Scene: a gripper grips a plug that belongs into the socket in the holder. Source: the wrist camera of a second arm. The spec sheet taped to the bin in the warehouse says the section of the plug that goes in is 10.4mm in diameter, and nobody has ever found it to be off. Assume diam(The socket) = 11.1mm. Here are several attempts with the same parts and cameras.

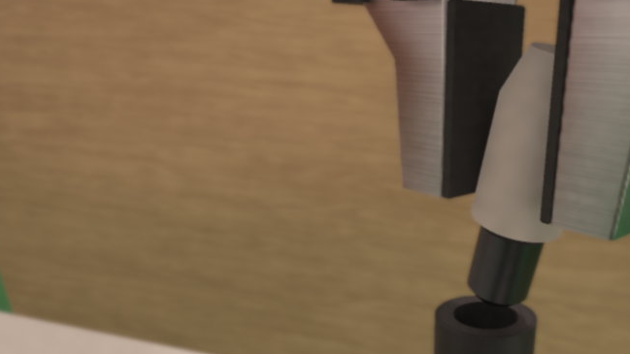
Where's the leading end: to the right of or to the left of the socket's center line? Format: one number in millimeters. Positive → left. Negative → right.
-1.4

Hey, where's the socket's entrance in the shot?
[485, 315]

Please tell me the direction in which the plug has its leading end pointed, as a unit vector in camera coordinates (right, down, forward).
[-0.18, 0.85, 0.49]

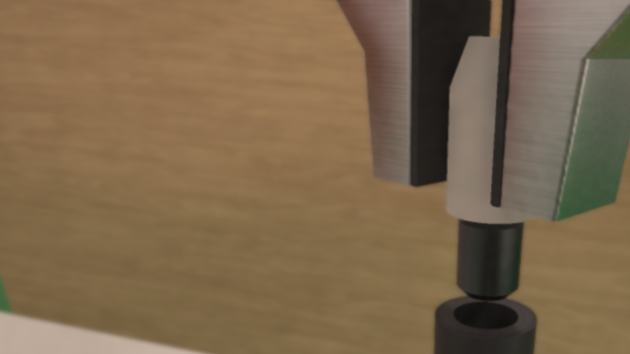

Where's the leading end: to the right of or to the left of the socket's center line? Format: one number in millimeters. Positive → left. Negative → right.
0.0

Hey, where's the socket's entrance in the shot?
[485, 315]

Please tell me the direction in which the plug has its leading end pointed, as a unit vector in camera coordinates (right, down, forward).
[-0.02, 0.93, 0.36]

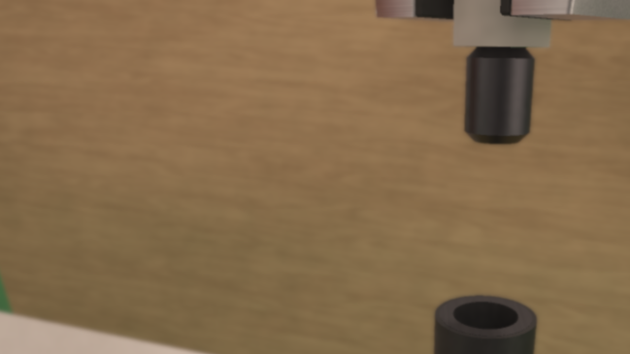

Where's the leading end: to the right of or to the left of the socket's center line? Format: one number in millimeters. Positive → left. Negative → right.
-0.1

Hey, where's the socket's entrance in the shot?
[485, 315]

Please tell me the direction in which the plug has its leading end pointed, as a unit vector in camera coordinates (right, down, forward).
[-0.01, 0.94, 0.35]

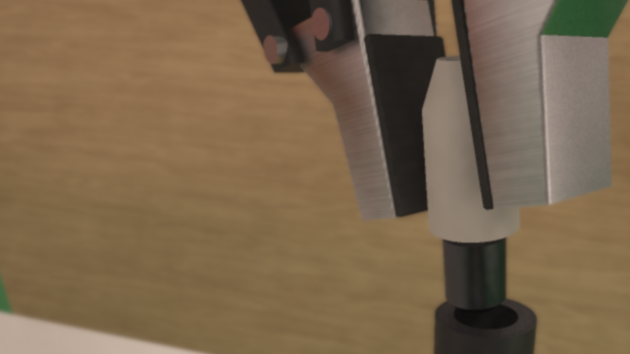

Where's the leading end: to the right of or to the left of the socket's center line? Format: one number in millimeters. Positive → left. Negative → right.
1.7

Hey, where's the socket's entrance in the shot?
[485, 315]

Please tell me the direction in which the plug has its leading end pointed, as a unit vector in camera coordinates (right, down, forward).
[0.05, 0.91, 0.41]

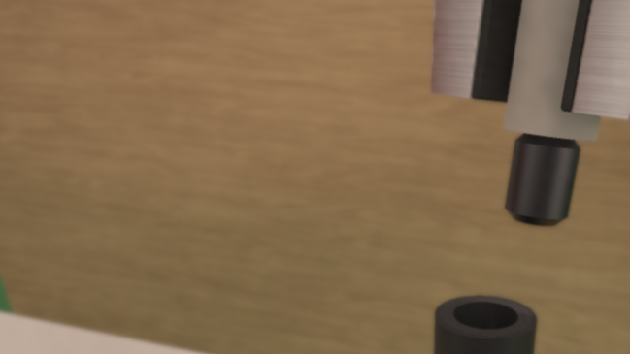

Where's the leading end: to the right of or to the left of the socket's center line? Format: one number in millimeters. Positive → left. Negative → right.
-6.9

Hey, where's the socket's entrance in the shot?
[485, 315]

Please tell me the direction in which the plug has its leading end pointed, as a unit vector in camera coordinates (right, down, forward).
[-0.12, 0.95, 0.30]
